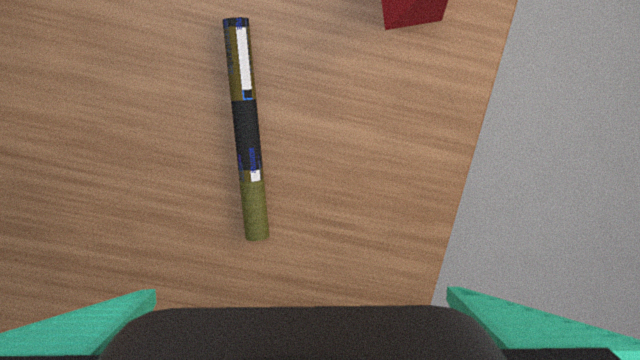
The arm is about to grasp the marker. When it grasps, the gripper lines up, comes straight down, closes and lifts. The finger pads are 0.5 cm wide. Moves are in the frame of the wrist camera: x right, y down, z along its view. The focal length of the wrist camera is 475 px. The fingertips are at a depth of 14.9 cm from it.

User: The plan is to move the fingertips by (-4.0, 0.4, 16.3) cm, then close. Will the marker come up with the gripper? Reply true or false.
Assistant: false

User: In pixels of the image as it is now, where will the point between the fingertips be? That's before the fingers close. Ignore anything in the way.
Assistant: (251, 241)

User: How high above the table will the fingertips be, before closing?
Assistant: 1.5 cm
